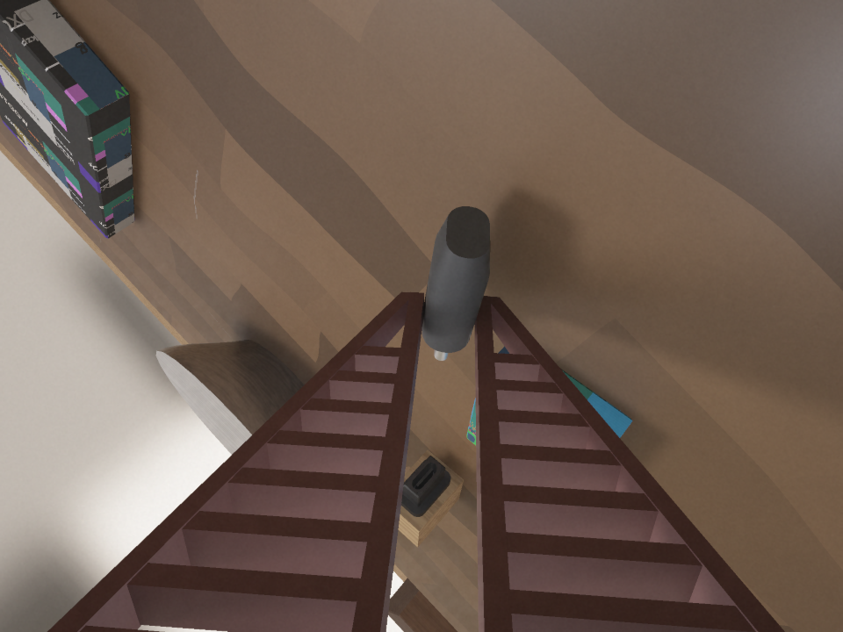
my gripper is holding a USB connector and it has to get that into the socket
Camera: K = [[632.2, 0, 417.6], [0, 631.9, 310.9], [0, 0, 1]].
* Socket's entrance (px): (424,475)
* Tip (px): (441,341)
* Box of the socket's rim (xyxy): [411, 462, 437, 489]
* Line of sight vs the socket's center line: 20 deg
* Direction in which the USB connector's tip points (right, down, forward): [-0.09, 0.52, 0.85]
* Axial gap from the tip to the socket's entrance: 71.2 mm
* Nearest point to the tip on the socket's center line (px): (437,338)
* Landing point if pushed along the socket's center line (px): (427,477)
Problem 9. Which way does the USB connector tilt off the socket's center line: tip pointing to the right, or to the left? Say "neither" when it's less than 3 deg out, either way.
Left
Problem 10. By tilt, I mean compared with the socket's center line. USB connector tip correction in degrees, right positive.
4
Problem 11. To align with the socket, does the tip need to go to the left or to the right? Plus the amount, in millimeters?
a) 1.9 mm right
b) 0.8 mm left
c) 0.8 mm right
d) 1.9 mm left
b
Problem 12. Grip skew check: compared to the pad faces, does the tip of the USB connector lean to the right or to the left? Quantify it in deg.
6 deg left
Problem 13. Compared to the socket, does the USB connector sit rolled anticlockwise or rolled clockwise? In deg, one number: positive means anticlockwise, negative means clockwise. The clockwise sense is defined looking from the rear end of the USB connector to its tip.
37
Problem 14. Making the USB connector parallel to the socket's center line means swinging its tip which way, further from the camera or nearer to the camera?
Nearer
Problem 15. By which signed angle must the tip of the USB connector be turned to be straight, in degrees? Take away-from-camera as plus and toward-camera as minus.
-3°
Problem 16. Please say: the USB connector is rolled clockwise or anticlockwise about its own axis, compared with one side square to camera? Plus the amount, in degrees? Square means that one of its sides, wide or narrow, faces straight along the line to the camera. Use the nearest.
9 deg anticlockwise
